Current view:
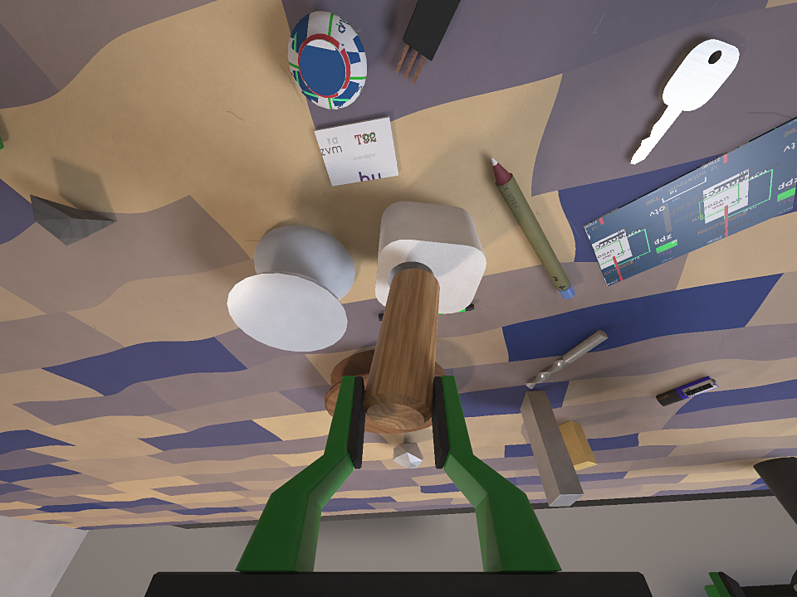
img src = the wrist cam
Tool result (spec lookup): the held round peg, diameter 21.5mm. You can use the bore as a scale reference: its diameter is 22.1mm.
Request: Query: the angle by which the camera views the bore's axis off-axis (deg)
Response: 41 deg
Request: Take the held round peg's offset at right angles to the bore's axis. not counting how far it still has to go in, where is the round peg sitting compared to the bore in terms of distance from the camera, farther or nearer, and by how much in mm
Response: nearer, 3.9 mm
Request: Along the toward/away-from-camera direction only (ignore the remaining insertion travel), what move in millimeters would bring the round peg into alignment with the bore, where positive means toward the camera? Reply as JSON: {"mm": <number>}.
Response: {"mm": -3.9}
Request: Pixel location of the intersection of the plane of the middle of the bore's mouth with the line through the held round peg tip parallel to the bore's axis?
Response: [414, 273]
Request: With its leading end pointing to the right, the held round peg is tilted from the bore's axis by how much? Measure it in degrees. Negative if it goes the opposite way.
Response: 8
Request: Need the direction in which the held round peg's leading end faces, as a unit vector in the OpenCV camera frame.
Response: [0.14, -0.70, 0.70]
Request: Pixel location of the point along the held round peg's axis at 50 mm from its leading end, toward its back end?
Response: [400, 386]
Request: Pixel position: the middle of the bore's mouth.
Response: [410, 280]
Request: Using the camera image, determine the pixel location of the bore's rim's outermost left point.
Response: [387, 281]
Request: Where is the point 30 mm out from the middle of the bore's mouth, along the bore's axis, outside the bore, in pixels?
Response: [413, 329]
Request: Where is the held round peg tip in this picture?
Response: [415, 284]
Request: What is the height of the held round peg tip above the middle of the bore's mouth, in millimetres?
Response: 7.6 mm
